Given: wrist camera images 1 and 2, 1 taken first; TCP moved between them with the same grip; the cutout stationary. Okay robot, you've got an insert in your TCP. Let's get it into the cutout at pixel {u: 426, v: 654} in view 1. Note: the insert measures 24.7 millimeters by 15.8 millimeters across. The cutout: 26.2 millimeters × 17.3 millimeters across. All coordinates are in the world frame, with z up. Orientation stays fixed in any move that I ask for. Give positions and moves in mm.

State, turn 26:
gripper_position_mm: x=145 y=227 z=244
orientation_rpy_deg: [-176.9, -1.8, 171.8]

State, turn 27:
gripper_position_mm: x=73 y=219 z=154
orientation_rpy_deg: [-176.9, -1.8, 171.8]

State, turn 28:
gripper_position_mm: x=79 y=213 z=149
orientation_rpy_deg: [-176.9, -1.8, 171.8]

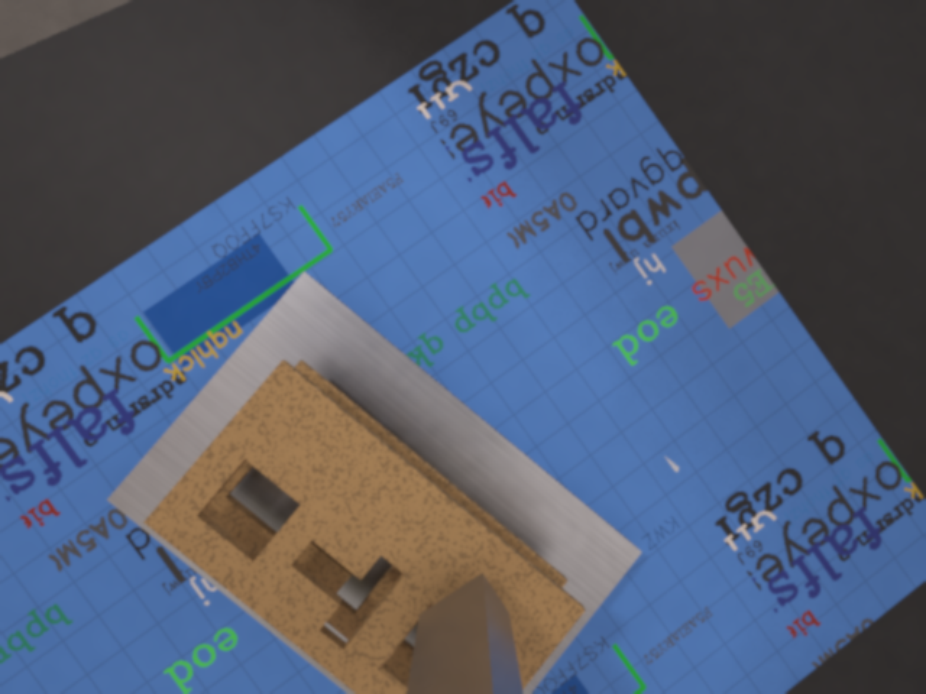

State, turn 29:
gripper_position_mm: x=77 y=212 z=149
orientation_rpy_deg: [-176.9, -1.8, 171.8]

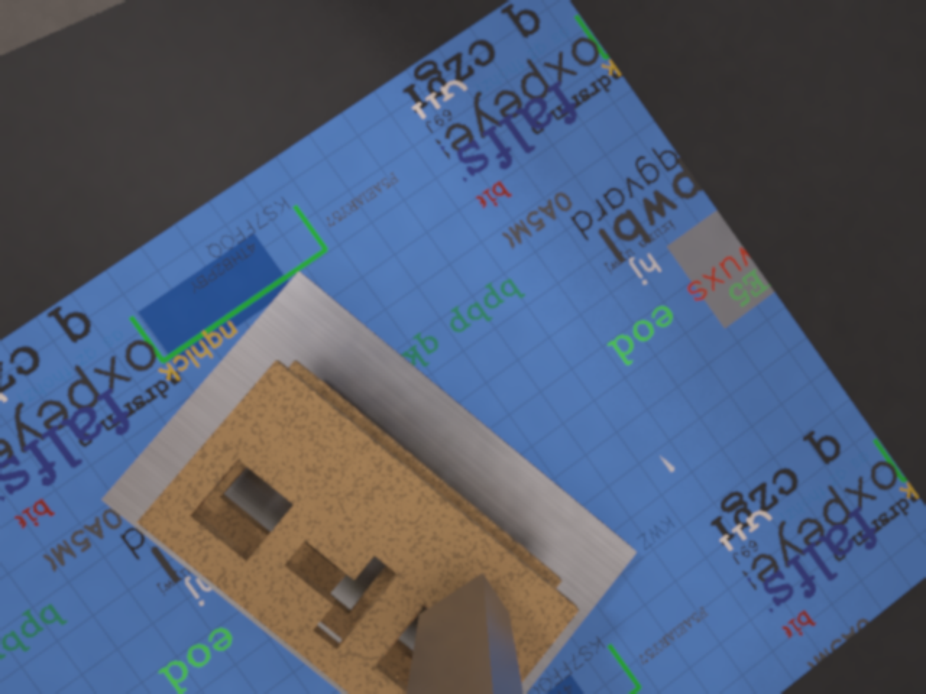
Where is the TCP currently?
x=77 y=212 z=149
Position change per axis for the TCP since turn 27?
x=4 y=-7 z=-5
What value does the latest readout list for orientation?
[-176.9, -1.8, 171.8]
